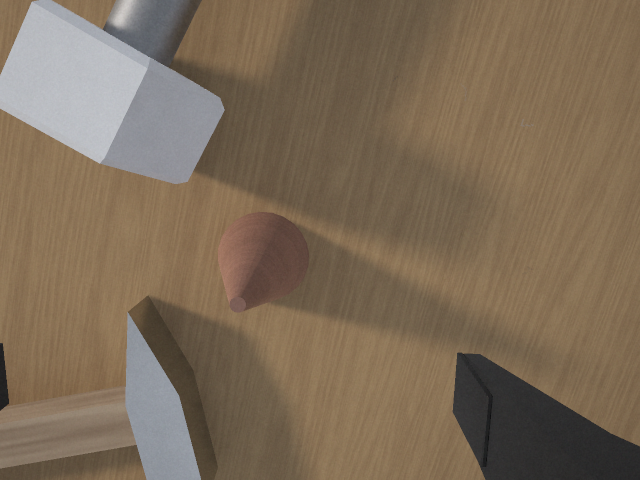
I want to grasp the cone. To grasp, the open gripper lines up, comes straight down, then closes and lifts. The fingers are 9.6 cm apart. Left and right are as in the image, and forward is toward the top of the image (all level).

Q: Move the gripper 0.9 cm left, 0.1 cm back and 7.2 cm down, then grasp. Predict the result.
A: It's held firmly, and lifts cleanly.

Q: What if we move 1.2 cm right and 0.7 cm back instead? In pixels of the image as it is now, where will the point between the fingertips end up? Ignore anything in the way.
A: (287, 406)

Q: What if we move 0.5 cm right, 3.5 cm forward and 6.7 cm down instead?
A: (277, 188)

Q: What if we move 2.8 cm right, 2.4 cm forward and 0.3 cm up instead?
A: (364, 273)

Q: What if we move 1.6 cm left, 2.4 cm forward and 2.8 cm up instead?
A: (79, 315)

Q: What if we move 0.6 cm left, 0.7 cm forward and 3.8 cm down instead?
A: (233, 295)

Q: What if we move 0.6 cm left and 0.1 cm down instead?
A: (203, 376)

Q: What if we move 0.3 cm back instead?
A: (231, 392)
